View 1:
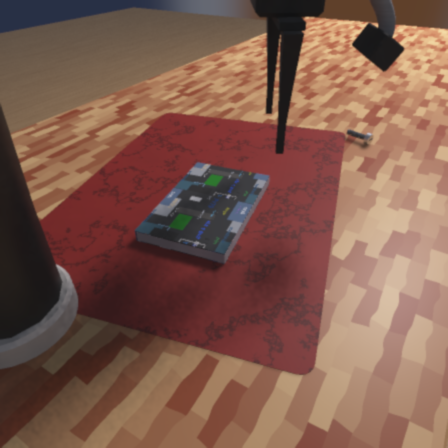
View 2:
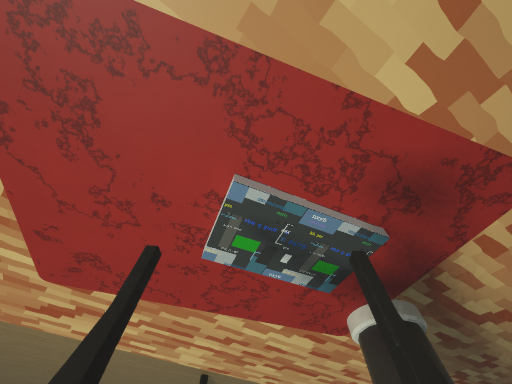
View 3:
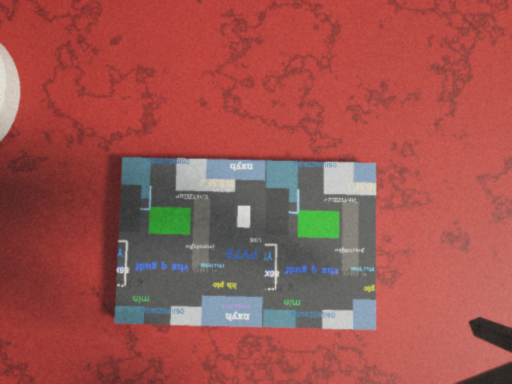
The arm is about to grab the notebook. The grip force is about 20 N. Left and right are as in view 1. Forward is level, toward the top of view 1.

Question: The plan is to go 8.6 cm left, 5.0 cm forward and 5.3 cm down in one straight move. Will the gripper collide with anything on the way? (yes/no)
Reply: no
